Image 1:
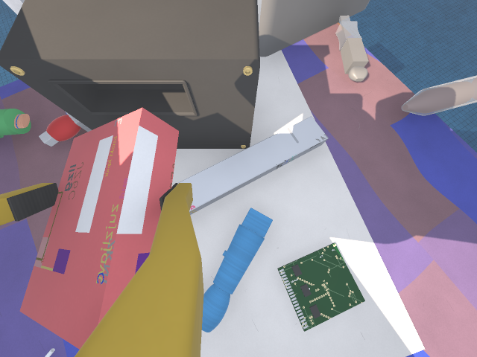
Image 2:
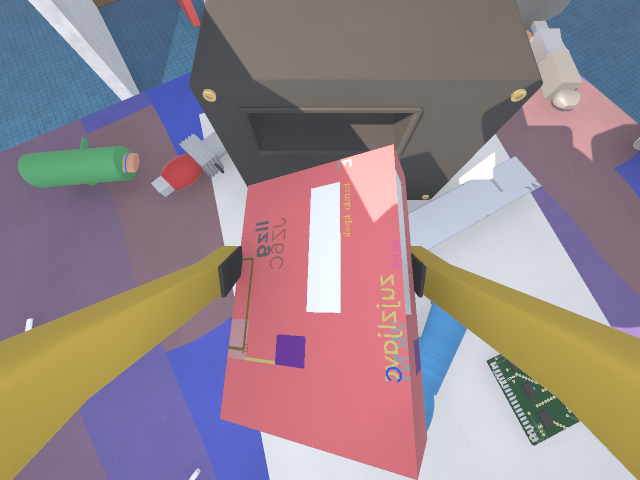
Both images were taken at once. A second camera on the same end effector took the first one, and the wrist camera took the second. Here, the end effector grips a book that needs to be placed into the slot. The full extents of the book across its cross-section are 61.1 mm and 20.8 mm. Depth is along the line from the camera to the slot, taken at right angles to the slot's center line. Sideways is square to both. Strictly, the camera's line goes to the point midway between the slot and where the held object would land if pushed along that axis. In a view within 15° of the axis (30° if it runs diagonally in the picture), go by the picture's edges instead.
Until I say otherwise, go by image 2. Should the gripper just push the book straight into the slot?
No. Roll the book 28° clockwise, as seen from its tail end. Shift the book 3.0 mm to the right and 2.9 mm nearer to the camera. Then push it straight in.
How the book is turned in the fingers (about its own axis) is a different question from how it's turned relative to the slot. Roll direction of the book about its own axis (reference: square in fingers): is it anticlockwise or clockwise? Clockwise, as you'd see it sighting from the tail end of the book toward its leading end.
anticlockwise
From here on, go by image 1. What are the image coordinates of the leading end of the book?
(123, 134)
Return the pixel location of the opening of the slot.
(131, 101)
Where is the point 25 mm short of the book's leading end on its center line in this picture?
(113, 178)
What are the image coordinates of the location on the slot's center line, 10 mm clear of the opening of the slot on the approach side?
(128, 116)
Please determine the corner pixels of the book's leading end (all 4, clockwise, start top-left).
(73, 138), (142, 107), (179, 130), (112, 151)
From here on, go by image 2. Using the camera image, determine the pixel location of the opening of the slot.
(329, 136)
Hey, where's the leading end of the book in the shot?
(322, 181)
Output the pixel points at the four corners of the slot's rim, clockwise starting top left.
(246, 115), (414, 115), (396, 153), (260, 153)
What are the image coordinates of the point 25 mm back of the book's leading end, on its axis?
(321, 239)
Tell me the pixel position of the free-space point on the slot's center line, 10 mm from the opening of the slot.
(329, 156)
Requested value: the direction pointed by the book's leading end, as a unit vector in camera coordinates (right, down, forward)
[0.02, -0.96, 0.28]
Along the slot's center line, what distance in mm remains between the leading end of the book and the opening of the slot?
19.3 mm
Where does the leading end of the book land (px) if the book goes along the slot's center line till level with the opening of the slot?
(322, 140)
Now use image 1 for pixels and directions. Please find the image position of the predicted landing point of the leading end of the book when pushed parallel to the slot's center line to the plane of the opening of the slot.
(129, 104)
